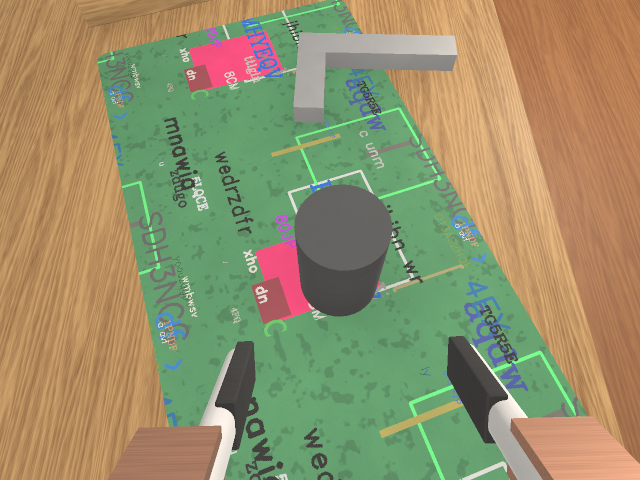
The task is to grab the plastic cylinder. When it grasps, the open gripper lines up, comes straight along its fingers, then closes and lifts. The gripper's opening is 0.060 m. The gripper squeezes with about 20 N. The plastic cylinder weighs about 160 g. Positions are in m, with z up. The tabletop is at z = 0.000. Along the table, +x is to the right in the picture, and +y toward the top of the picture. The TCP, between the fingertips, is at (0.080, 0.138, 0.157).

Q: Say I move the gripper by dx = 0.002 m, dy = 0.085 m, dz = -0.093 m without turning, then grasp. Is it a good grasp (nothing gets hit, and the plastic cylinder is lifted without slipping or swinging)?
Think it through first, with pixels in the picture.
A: Open fingertips: (288, 246) and (392, 244)
Their height above the table: 0.063 m
Way in: clear.
The fingers overlap it by 0.024 m from their tips.
Width at the pads: 0.053 m
Once gripped, the pads press on it about 5° from head-on.
Weight: about 160 g
Center of mass: (340, 255)
The pads can hold that.
Answer: Yes.

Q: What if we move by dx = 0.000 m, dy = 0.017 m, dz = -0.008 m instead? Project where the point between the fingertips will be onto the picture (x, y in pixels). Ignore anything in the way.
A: (348, 312)

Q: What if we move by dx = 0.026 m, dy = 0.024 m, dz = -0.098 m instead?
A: (389, 353)

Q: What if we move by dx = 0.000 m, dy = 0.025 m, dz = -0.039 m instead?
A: (344, 317)

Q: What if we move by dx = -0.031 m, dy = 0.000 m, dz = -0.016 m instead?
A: (257, 368)

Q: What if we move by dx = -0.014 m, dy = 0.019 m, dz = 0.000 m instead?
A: (308, 299)

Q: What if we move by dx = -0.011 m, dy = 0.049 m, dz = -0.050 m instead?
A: (318, 274)

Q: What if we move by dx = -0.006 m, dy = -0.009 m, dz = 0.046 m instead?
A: (337, 351)
